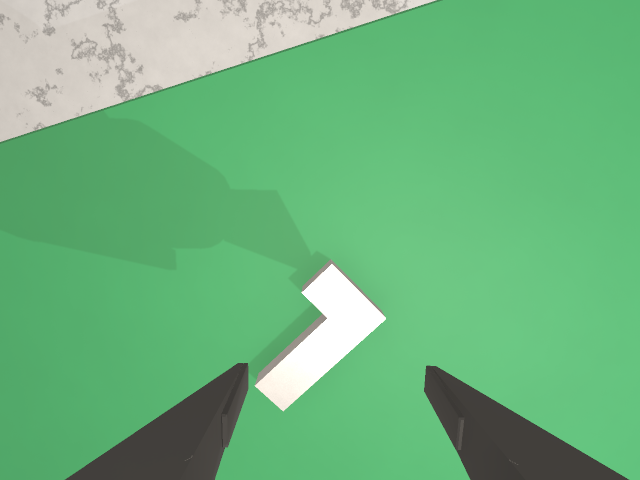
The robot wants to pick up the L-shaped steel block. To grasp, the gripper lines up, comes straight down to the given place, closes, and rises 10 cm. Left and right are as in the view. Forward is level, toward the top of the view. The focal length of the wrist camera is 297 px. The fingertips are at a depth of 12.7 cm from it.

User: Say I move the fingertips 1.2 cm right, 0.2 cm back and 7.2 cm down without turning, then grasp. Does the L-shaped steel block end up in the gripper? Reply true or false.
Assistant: true

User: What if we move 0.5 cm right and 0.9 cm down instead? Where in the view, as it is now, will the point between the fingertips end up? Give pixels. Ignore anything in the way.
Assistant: [346, 364]

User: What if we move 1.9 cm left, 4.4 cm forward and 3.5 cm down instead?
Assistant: [295, 258]

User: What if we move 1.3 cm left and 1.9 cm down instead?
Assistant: [307, 353]

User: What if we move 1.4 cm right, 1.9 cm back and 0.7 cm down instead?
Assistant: [366, 404]

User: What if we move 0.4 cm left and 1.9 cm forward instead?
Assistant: [327, 334]

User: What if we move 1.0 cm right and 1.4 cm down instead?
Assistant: [356, 358]

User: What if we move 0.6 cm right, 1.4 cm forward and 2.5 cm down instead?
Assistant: [345, 321]

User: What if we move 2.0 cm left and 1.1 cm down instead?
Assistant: [291, 362]
